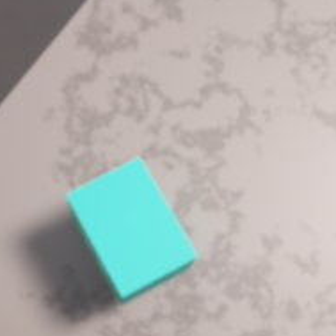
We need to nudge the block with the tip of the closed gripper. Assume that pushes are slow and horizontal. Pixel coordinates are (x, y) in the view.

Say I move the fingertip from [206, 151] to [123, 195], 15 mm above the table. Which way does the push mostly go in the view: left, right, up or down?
left

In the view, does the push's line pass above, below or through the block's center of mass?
Above it

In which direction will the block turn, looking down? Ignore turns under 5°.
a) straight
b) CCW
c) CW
b
